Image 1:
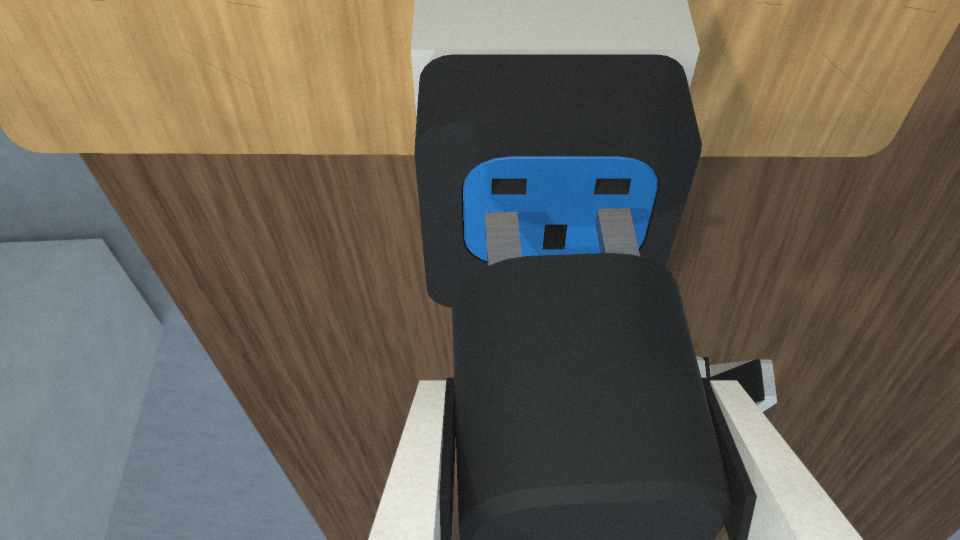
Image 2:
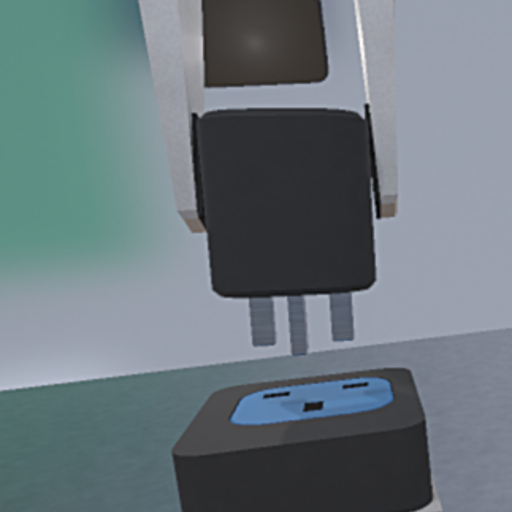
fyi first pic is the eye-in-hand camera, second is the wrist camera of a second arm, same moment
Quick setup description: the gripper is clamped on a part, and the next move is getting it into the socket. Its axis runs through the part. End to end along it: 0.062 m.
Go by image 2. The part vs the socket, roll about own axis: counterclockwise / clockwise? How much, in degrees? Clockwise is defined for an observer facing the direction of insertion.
0°
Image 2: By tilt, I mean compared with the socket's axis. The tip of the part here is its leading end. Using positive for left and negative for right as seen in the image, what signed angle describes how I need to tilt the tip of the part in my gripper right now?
-3°
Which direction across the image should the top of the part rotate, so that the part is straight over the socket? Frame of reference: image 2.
Left
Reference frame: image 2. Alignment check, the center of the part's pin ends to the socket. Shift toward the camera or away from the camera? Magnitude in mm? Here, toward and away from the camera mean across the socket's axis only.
toward, 6 mm
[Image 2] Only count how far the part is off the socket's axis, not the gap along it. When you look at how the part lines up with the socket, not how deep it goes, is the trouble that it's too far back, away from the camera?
Yes
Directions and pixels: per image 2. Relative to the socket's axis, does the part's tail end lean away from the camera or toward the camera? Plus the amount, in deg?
away, 1°
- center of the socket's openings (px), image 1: [557, 215]
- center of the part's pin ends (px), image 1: [553, 246]
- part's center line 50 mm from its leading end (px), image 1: [583, 473]
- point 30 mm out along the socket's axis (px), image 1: [565, 329]
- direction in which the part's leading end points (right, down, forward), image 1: [-0.05, -0.78, 0.62]
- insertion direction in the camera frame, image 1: [0.00, -0.80, 0.60]
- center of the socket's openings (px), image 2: [314, 398]
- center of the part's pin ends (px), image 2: [302, 348]
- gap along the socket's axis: 13 mm
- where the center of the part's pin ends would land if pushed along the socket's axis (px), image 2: [308, 394]
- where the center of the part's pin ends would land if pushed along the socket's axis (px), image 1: [549, 198]
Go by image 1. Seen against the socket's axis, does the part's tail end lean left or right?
right
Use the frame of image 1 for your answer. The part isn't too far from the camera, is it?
No, it isn't.
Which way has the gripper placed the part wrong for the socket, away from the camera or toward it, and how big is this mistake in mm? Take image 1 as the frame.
Toward the camera, 6 mm.
